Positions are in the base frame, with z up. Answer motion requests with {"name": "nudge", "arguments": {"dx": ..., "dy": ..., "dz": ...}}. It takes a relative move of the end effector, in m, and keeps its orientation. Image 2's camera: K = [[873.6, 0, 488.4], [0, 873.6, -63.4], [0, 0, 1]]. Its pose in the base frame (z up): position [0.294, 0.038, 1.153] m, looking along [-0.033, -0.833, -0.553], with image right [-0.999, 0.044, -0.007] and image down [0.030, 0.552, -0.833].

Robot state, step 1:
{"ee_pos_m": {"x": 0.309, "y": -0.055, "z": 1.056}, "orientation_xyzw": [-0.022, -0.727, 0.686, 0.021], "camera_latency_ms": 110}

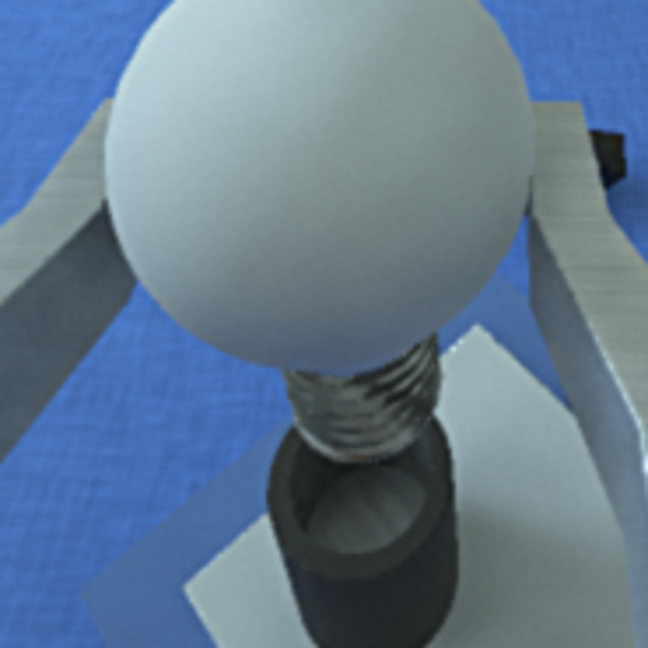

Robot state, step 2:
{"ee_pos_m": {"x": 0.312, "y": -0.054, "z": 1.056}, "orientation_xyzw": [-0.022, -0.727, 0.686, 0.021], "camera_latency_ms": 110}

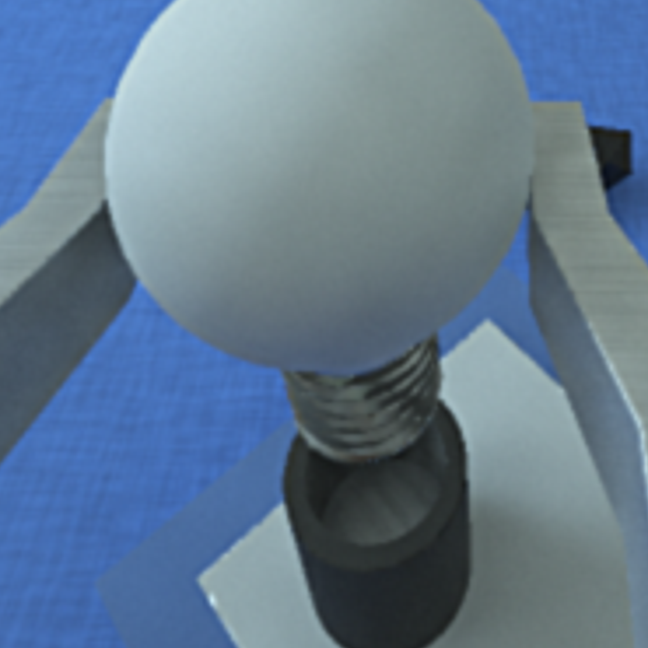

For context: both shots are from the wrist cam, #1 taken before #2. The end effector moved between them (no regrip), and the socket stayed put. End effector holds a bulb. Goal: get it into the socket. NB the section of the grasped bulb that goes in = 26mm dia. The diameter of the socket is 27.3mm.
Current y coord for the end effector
-0.054 m
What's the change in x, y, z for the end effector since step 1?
{"x": 0.003, "y": 0.001, "z": 0.000}
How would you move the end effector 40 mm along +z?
{"name": "nudge", "arguments": {"dx": 0.000, "dy": 0.000, "dz": 0.040}}
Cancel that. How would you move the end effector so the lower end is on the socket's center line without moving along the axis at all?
{"name": "nudge", "arguments": {"dx": 0.001, "dy": -0.004, "dz": 0.000}}
